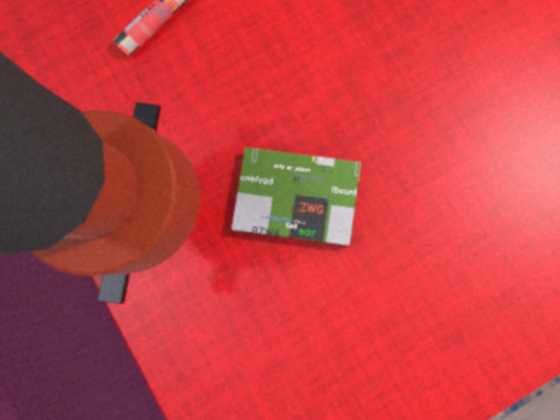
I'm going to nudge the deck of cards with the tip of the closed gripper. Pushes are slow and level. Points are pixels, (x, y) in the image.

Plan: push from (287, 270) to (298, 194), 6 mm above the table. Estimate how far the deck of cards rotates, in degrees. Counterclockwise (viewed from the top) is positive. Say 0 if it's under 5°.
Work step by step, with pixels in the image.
In the image, it goes mostly up.
The center of mass is at (298, 196).
The push's line passes through the center of mass.
Pushing up, through the center of mass, slides it with almost no turn.
Answer: 0
